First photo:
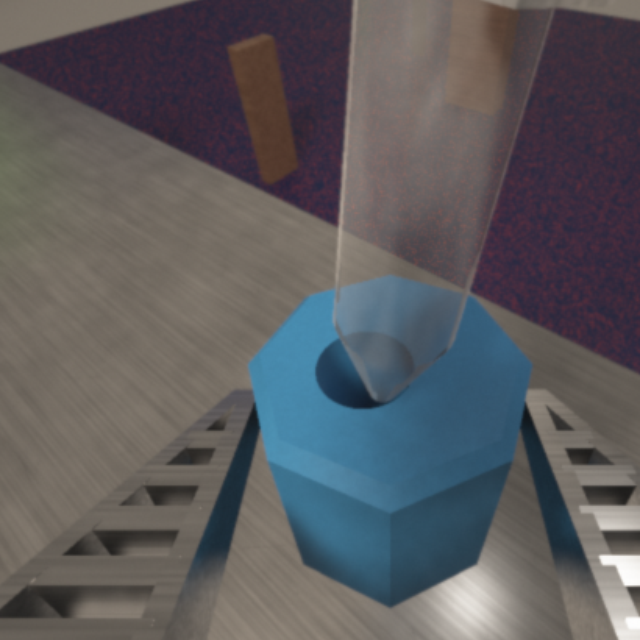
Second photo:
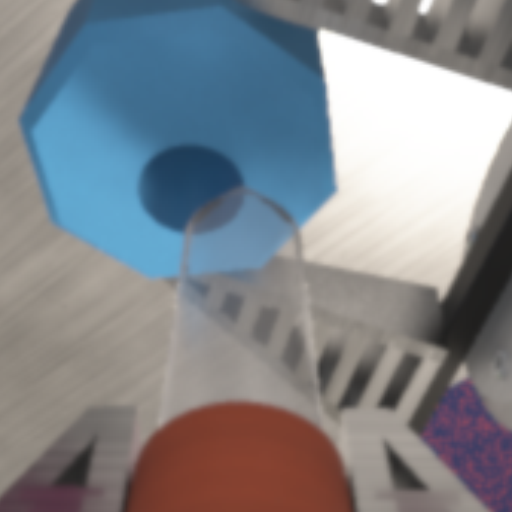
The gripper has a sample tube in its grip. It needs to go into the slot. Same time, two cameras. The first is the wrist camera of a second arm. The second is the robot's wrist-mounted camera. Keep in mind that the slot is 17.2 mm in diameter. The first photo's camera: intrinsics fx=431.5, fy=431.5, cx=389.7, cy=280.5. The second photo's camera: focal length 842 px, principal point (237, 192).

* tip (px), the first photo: (382, 391)
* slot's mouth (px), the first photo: (365, 366)
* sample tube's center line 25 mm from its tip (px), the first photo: (406, 257)
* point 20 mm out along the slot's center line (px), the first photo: (359, 276)
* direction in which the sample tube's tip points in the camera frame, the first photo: [-0.13, 0.79, 0.60]
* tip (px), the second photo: (243, 198)
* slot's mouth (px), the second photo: (191, 191)
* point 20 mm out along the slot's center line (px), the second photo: (183, 271)
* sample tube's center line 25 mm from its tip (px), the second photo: (242, 286)
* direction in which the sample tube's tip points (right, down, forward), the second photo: [0.01, -0.45, 0.89]
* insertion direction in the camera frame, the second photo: [0.01, -0.56, 0.83]
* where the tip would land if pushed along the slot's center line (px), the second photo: (243, 185)
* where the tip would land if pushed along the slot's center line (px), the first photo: (382, 404)

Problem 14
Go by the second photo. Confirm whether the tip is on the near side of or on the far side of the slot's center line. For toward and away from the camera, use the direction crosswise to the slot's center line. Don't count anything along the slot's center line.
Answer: near side

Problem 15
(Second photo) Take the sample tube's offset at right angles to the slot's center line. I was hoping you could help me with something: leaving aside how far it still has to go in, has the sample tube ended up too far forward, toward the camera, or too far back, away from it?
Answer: forward

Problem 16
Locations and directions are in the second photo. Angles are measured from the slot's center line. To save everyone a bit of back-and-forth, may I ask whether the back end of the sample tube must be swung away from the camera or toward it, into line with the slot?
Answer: Away
